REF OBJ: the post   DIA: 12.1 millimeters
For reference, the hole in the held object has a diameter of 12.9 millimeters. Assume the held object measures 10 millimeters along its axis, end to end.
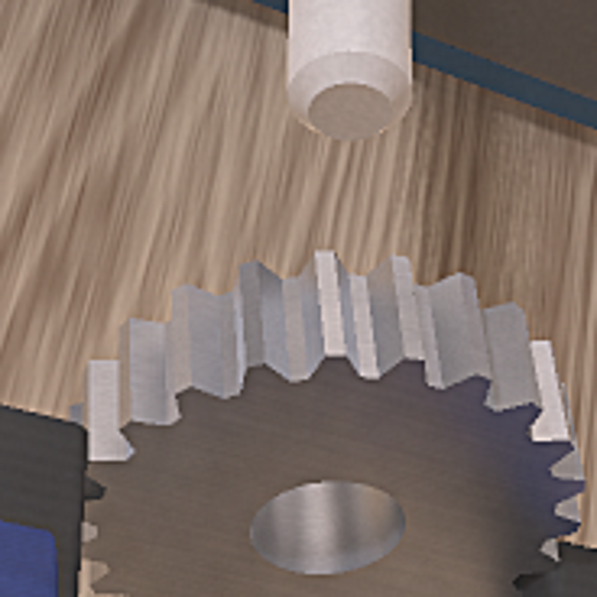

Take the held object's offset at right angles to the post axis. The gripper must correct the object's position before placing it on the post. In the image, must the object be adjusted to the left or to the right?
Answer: To the right
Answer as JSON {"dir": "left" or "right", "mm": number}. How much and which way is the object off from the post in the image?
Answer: {"dir": "left", "mm": 3.1}
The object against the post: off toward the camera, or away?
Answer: toward the camera
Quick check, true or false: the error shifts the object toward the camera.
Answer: True
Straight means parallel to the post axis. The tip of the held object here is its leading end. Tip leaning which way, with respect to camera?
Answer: Away from the camera.
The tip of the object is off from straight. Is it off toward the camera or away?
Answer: away
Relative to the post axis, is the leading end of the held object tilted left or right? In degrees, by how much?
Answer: 4° left
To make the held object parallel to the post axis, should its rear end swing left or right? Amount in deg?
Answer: 4° left
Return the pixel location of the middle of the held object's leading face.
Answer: (318, 432)
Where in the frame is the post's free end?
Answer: (350, 112)
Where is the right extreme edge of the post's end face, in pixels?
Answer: (392, 112)
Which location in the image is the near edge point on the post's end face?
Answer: (350, 82)
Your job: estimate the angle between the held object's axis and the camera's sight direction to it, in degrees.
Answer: 51
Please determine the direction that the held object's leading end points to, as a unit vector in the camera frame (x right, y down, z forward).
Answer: [-0.07, -0.84, 0.54]
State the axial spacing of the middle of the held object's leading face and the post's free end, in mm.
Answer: 36.7
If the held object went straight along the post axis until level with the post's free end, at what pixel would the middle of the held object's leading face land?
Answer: (318, 96)
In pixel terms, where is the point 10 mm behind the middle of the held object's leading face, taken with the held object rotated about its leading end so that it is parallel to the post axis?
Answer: (318, 537)
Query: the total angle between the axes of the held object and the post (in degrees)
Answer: 10
